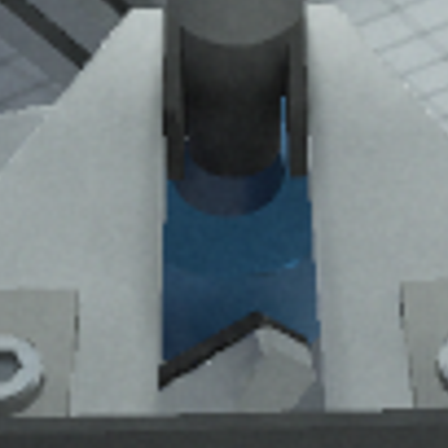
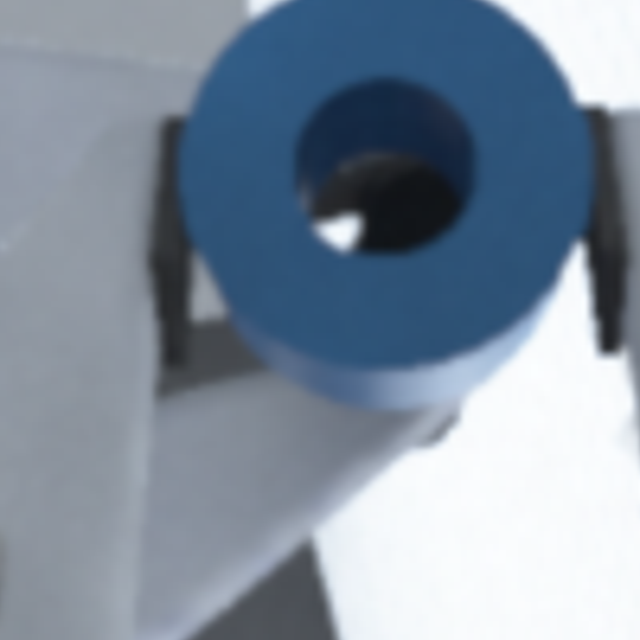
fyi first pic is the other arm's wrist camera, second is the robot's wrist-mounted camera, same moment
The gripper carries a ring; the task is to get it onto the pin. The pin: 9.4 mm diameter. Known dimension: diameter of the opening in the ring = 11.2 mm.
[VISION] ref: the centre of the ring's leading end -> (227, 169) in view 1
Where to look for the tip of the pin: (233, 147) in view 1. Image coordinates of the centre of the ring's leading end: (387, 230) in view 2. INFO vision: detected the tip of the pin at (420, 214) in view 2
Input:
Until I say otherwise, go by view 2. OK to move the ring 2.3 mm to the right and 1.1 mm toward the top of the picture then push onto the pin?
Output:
Yes. It's already straight, so go ahead.

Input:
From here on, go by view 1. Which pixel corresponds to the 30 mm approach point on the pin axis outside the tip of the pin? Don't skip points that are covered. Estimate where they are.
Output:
(230, 304)

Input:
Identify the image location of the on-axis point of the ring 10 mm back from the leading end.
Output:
(227, 226)

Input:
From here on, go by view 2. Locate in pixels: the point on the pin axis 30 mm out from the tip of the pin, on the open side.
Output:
(426, 97)

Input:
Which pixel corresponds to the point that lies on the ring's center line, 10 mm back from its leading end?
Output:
(386, 198)

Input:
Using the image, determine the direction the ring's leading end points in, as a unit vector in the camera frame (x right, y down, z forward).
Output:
[0.03, 0.23, 0.97]

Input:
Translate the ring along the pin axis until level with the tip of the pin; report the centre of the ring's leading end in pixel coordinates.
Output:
(387, 230)

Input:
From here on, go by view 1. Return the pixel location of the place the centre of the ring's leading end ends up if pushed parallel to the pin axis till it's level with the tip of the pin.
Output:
(227, 168)
